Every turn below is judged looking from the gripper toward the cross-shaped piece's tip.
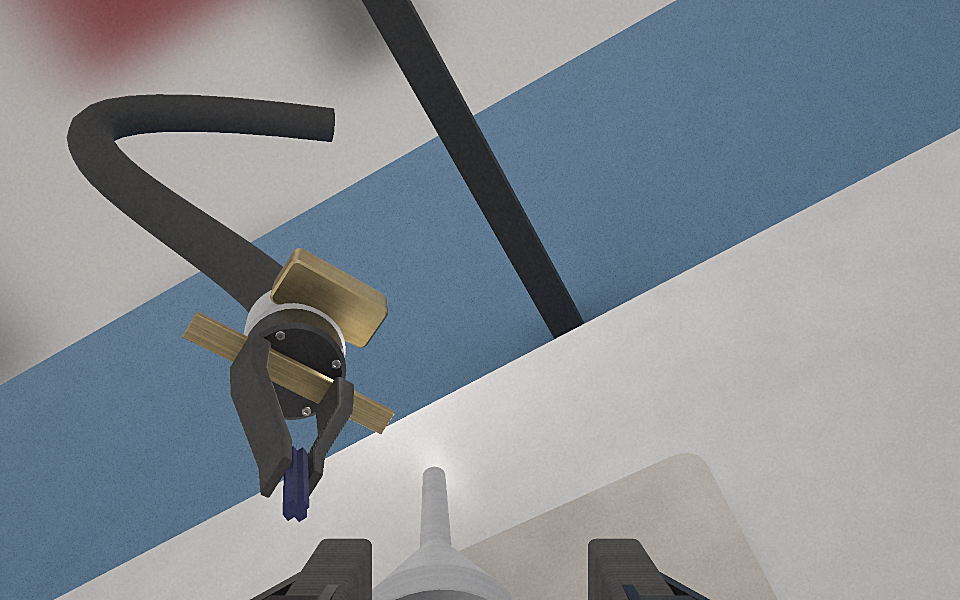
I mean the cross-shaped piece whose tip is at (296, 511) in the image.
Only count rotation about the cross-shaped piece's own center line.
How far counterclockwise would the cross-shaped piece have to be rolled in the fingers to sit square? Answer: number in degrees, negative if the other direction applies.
-27
